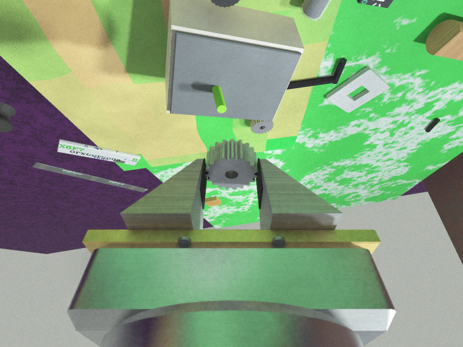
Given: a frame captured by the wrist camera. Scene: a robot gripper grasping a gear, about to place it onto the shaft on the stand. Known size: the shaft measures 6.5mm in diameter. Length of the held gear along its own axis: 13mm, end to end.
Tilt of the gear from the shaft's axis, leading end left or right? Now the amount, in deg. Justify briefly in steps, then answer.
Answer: Leading end at (231, 156)
10 mm back along its center line: (231, 170)
If it were straight, that would be at (235, 170)
The difference has a component of 3.5 px left
At about 1.89 px/mm, that's 3.5 / 1.89 = 1.9 mm
Its tail end leans asin(1.9 / 10) = 11° that way, so its leading end points right
So: 11° right

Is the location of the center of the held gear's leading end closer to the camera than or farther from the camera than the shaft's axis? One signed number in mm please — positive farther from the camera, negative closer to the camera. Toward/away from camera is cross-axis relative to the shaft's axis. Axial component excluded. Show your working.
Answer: Leading end at (231, 156), shaft at (221, 109)
Gap along the axis ≈ 47.0 mm
Pushed straight on, it lands at (218, 106)
Its miss has a component of 4.0 px closer to the camera
Scale that way ≈ 1.22 px/mm
Offset = 4.0 / 1.22 = 3.3 mm
So: -3.3

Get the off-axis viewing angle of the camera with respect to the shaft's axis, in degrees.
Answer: 37

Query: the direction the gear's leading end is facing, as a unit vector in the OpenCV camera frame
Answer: [0.00, -0.78, 0.63]
